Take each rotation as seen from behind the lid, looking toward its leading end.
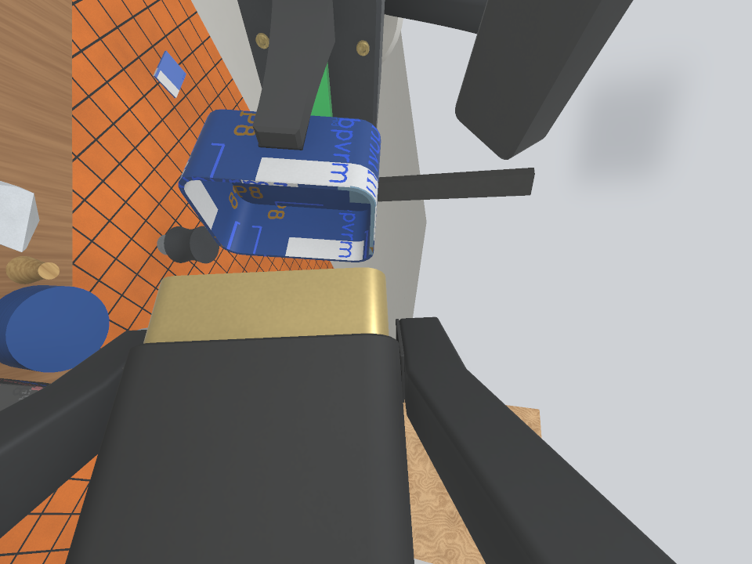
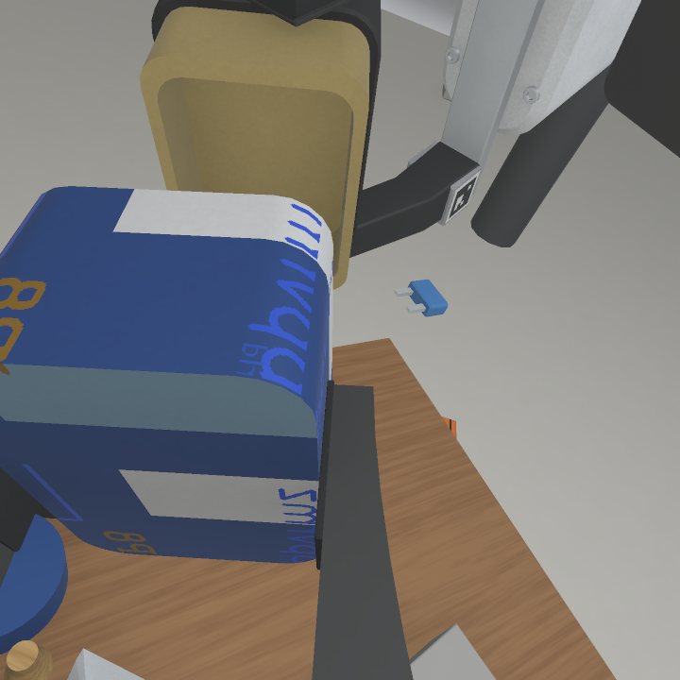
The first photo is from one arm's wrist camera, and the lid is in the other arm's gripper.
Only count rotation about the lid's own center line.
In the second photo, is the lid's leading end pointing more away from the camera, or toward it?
Away
